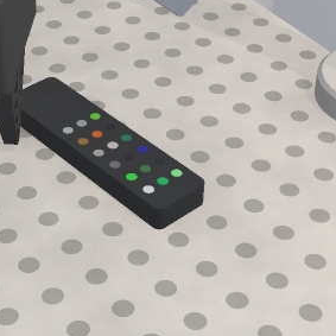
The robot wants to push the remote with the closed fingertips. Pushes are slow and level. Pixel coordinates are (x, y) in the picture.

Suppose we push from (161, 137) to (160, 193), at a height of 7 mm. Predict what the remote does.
It slides, and turns clockwise by about 15° (seen from above).
